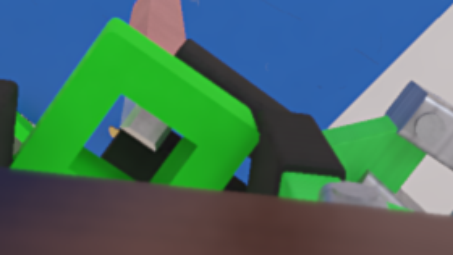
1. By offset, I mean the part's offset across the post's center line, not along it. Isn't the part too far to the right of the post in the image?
No
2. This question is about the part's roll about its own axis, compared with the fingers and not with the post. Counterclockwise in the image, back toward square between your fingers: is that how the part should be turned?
Yes
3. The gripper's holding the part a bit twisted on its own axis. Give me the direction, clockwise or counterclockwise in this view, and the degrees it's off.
Clockwise, 29°
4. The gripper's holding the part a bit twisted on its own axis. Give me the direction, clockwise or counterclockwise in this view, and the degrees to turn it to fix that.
Counterclockwise, 29°
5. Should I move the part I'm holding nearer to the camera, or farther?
I should move it nearer.
